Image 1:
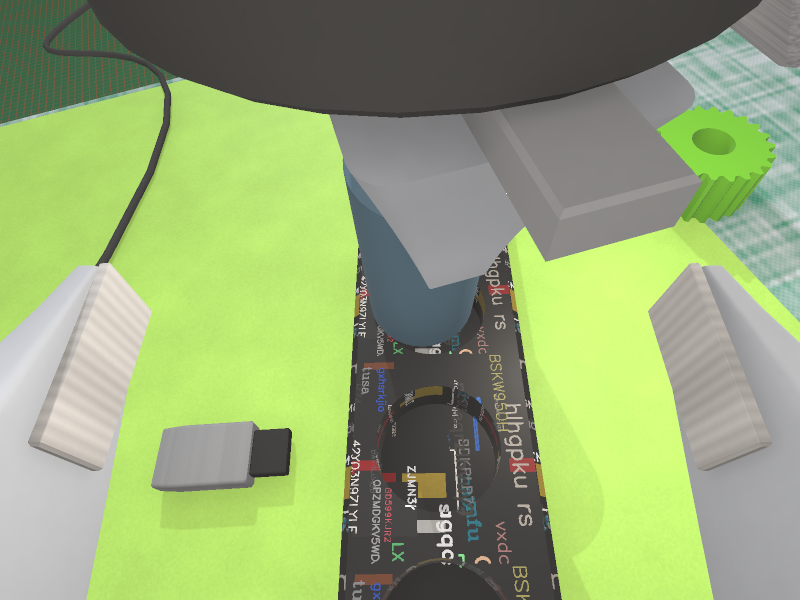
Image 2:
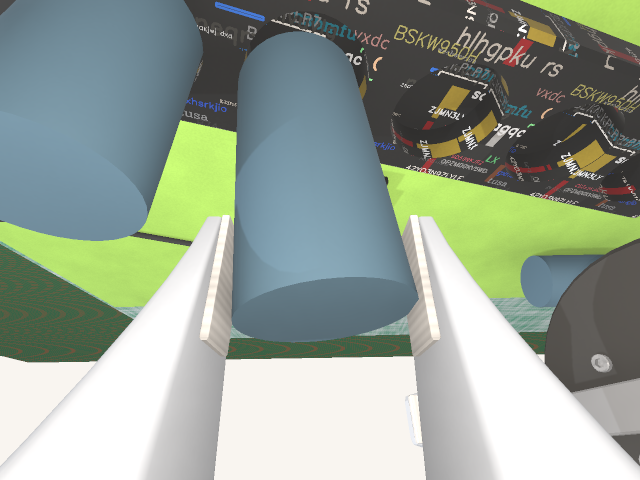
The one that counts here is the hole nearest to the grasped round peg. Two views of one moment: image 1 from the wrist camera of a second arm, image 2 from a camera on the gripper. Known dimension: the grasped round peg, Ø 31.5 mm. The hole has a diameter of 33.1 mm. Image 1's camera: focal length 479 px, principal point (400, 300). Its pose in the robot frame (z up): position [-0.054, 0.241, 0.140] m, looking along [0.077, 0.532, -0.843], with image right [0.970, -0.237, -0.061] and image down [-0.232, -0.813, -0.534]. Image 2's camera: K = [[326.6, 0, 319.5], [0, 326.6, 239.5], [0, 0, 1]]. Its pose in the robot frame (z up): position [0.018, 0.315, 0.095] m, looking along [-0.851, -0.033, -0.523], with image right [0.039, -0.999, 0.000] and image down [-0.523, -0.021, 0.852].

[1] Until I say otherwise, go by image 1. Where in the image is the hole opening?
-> (431, 306)

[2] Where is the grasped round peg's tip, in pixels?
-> (421, 298)

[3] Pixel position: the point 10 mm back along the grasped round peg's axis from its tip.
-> (421, 283)

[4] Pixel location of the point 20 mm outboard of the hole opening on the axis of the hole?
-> (431, 268)

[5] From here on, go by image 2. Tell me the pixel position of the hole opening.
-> (306, 80)

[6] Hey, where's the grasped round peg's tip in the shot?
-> (298, 93)

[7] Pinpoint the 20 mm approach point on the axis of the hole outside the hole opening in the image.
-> (305, 131)

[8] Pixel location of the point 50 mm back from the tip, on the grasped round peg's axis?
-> (318, 255)

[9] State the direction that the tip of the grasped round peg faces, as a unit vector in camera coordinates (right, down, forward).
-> [-0.11, -0.85, 0.52]

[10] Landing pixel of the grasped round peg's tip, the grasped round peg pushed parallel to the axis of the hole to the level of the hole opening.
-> (298, 89)

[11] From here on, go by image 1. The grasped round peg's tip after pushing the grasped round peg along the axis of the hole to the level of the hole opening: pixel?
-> (421, 302)

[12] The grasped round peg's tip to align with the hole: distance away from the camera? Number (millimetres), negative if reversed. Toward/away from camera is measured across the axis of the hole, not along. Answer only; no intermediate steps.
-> -2

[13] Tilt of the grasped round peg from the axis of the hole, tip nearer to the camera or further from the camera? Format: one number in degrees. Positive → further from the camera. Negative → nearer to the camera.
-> +6.3

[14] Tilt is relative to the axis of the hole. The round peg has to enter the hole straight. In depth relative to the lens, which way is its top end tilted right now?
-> Toward the lens

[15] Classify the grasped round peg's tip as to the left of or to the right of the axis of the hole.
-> Left

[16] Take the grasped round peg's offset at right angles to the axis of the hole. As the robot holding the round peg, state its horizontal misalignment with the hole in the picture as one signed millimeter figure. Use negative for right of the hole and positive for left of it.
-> +3 mm
